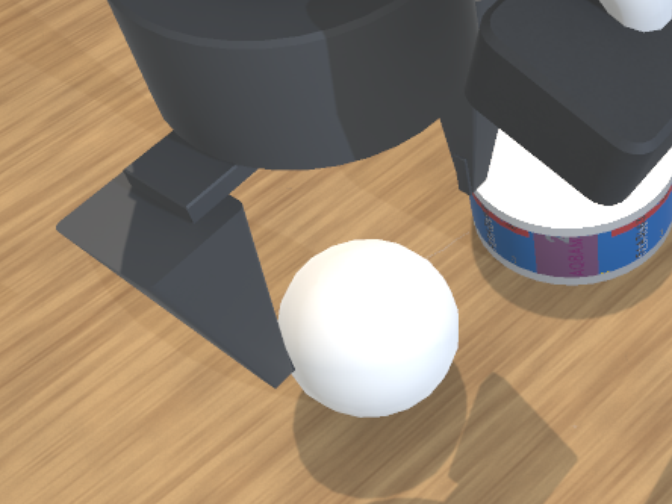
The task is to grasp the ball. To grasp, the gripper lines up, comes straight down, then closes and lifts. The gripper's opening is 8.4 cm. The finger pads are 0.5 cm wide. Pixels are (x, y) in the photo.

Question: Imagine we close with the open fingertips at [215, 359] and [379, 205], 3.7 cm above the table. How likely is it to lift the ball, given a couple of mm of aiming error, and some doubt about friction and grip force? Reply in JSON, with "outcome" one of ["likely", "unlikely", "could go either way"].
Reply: {"outcome": "unlikely"}
